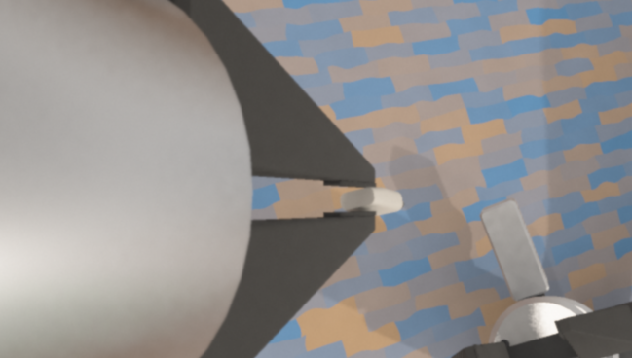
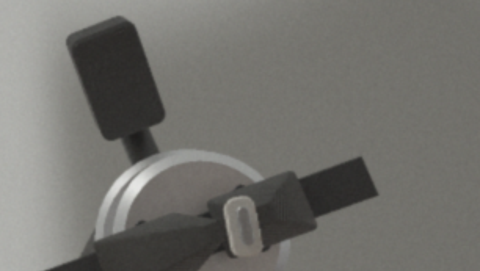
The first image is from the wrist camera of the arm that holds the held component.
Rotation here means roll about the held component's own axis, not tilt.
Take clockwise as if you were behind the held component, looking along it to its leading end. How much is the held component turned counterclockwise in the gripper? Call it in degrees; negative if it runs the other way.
11.2
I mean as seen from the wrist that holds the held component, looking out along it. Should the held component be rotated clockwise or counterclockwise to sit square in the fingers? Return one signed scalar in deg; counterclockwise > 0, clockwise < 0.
-11.2
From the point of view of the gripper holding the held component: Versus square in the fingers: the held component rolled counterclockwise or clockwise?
Counterclockwise
